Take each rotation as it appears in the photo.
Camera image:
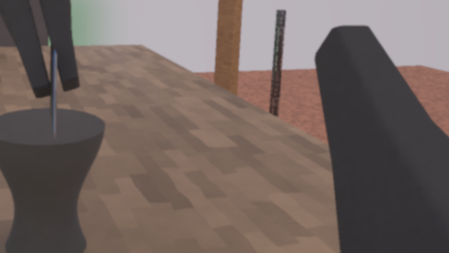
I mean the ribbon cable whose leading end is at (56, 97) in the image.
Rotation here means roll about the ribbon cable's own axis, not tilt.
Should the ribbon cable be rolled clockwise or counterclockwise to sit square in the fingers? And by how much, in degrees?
counterclockwise, 15 deg
